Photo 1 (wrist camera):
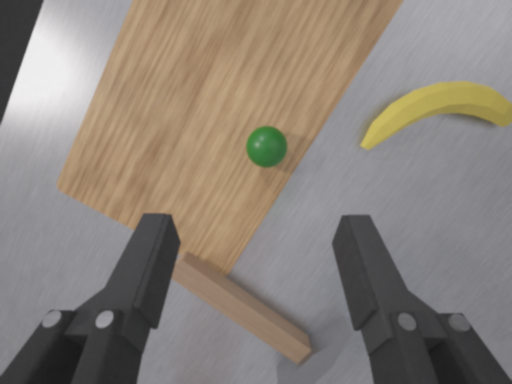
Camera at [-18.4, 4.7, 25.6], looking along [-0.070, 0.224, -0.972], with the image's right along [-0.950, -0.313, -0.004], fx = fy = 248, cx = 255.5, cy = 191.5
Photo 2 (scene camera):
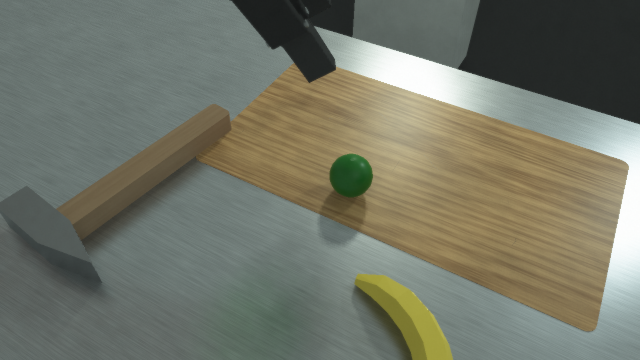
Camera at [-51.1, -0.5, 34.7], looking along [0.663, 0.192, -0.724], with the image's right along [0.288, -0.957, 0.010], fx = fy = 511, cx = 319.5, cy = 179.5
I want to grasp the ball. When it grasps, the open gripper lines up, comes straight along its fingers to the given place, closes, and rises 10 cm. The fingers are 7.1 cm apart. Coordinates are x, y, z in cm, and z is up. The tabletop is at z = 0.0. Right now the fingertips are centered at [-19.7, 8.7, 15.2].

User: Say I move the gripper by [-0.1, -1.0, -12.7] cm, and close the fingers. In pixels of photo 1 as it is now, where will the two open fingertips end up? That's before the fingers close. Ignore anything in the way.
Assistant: [222, 168] and [298, 168]

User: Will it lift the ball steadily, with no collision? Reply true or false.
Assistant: false
